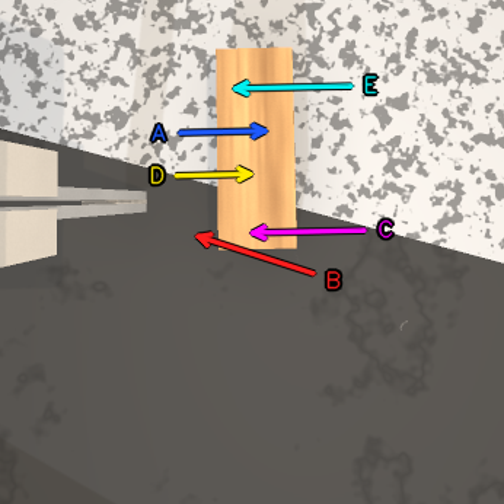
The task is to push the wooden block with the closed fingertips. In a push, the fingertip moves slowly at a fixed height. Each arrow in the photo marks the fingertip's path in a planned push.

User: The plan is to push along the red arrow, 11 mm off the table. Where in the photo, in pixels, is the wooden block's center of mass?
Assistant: (258, 150)

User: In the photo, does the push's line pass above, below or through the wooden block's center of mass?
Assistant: Below it

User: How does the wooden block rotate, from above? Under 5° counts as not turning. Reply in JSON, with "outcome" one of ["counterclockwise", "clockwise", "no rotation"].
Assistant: {"outcome": "clockwise"}
